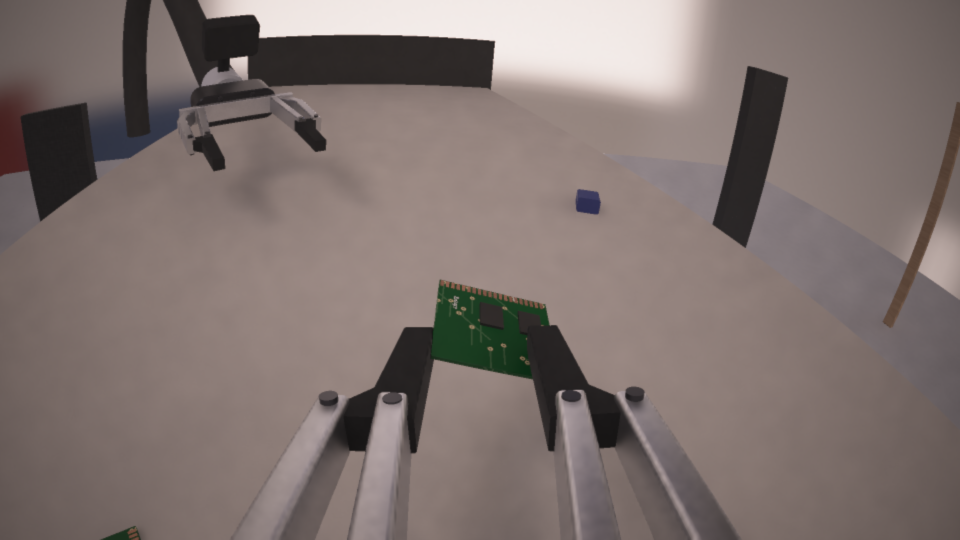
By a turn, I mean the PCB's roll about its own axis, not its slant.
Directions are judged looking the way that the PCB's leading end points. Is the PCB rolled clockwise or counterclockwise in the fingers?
Clockwise

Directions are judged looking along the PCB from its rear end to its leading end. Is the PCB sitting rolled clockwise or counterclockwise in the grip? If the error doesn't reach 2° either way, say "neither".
Clockwise
